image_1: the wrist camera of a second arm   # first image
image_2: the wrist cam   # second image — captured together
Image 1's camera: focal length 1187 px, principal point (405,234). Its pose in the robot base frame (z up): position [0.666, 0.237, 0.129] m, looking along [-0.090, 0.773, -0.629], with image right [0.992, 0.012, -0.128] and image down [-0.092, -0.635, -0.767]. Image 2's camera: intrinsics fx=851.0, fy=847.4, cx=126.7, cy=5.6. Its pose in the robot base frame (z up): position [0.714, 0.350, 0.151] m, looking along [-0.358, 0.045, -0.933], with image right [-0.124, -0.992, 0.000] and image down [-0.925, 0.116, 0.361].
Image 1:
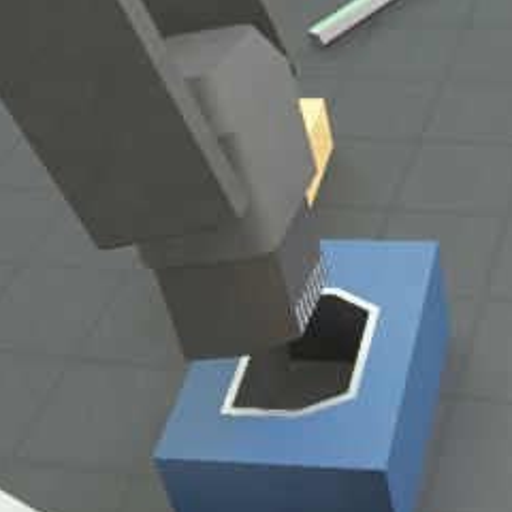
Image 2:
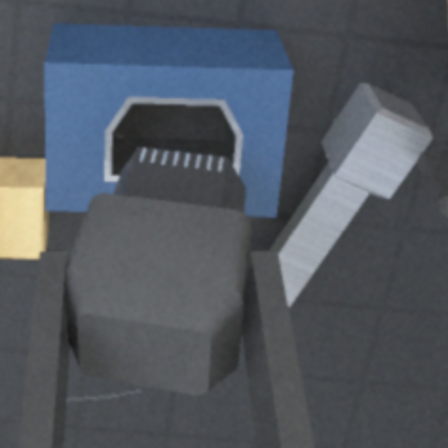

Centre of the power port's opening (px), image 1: (305,349)
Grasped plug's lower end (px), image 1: (263,312)
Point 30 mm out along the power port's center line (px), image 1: (260,172)
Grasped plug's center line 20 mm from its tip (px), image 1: (222,175)
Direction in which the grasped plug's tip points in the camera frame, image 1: [0.20, 0.88, 0.44]
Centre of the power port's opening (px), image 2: (173,141)
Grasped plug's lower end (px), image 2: (182,185)
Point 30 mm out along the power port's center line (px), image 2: (184,246)
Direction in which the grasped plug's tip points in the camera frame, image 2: [0.21, -0.45, 0.87]
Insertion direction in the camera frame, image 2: [0.00, -0.36, 0.93]
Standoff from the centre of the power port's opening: 8.0 mm
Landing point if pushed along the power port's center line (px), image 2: (179,160)
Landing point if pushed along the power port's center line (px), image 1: (275,355)
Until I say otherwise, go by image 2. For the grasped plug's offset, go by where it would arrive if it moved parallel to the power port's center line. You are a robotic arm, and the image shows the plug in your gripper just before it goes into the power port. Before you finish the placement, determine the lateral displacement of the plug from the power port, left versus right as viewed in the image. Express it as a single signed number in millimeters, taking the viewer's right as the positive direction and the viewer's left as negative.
+0.7 mm
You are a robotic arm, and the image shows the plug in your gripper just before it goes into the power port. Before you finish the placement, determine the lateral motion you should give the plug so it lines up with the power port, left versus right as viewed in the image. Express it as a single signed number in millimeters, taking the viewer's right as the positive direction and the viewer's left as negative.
-0.7 mm
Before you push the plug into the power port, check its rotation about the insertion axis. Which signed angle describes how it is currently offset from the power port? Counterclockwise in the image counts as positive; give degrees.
+2°
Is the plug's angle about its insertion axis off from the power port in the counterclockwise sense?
Yes.
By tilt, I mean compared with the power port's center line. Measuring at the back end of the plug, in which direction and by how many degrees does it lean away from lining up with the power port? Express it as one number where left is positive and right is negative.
+12°
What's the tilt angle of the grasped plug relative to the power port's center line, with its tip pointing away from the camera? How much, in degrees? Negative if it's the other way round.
-5
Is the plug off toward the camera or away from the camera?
away from the camera
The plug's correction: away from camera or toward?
Toward the camera.
